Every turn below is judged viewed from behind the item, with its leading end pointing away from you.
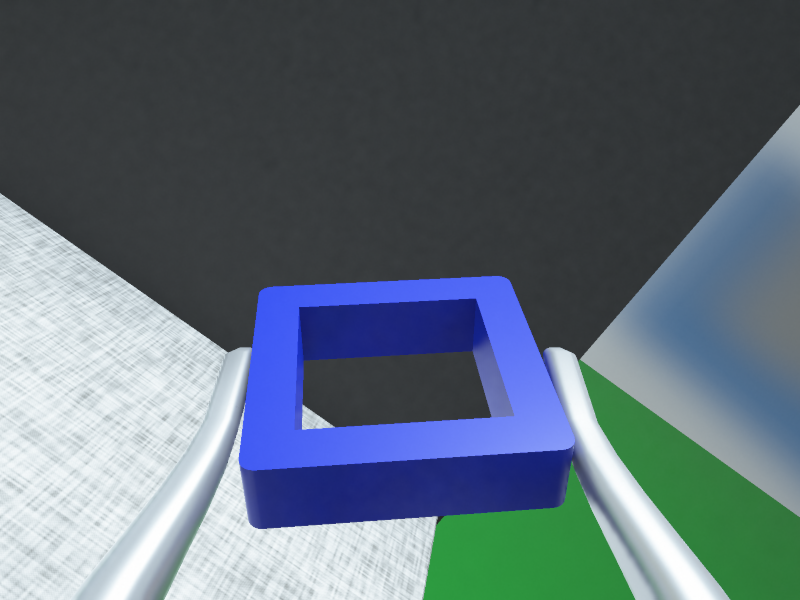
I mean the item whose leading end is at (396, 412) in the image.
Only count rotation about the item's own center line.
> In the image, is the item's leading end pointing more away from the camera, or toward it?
away

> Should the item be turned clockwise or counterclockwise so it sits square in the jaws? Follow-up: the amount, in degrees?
clockwise, 5°
